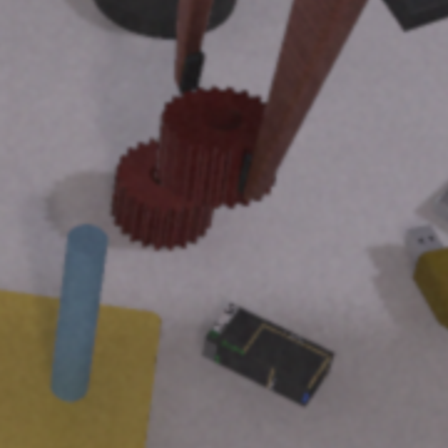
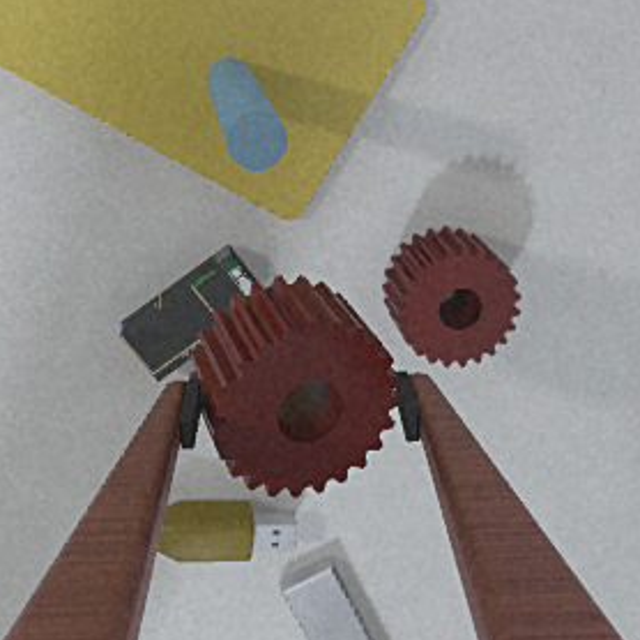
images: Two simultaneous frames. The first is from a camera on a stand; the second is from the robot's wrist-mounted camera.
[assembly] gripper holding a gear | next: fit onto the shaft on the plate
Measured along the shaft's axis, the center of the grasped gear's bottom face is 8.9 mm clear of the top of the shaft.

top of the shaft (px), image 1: [87, 239]
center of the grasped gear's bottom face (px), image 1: [215, 174]
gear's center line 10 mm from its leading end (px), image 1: [219, 143]
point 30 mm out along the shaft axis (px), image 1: [97, 159]
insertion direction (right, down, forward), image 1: [-0.02, 0.63, 0.78]
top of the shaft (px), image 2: [257, 141]
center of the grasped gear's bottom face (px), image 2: [277, 357]
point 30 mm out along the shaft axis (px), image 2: [279, 188]
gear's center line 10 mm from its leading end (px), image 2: [295, 387]
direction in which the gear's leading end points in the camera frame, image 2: [-0.32, -0.29, 0.90]
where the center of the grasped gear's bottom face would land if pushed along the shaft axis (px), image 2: [271, 336]
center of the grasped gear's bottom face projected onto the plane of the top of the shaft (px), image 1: [210, 197]
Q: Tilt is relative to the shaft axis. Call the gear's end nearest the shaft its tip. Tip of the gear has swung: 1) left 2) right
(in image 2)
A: 1
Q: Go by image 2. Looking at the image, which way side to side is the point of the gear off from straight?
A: Left
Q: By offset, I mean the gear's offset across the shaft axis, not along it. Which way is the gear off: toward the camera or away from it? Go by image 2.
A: Away from the camera, 36.5 mm.
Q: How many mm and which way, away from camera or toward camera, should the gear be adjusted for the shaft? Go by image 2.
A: 36.5 mm toward the camera.
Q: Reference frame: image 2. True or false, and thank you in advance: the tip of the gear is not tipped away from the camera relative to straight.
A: True
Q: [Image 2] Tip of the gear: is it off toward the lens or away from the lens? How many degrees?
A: Toward the lens, 7°
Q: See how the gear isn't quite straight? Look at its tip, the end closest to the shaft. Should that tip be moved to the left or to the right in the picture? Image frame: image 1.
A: Left
